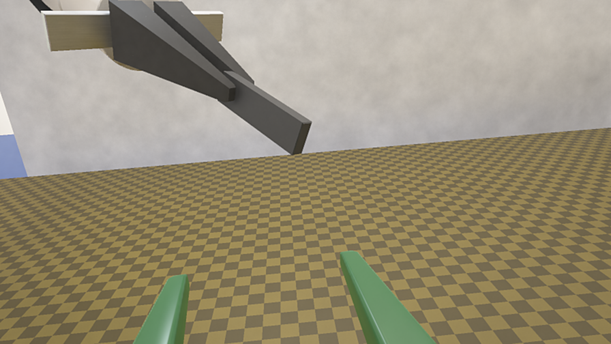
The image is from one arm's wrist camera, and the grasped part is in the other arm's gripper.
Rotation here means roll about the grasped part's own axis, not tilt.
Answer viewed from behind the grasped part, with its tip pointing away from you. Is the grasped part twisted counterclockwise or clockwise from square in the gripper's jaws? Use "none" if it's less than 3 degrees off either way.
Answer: Counterclockwise
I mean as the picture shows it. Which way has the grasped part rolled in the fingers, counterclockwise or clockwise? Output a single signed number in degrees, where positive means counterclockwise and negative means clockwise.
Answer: -9
